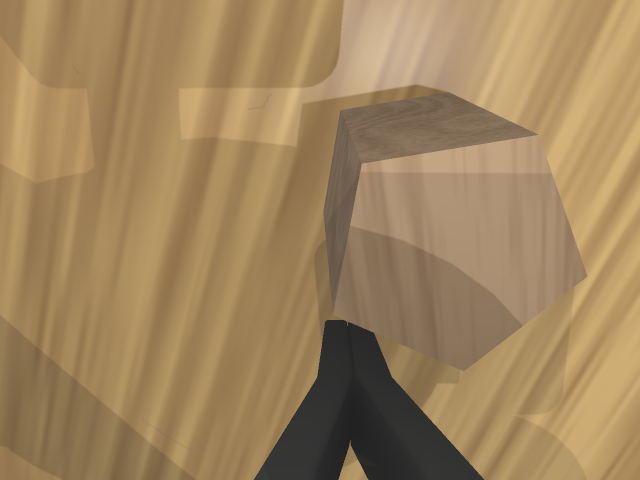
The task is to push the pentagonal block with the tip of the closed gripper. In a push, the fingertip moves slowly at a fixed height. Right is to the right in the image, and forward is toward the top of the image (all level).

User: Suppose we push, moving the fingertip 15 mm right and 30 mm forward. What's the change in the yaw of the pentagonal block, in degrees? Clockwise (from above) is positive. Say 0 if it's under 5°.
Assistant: -25

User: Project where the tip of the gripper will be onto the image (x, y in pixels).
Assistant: (426, 223)

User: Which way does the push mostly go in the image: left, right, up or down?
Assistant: up

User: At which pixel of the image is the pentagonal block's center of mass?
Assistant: (423, 206)
